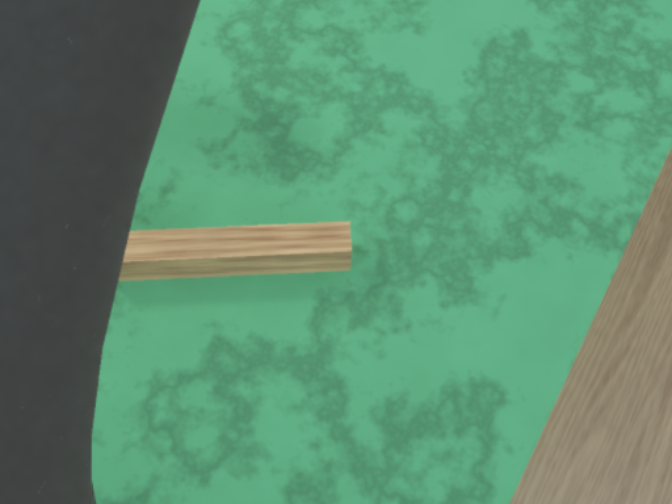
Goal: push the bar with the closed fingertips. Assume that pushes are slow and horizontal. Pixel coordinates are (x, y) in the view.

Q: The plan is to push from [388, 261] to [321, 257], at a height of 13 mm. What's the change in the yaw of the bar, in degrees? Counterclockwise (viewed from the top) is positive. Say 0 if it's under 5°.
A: 0
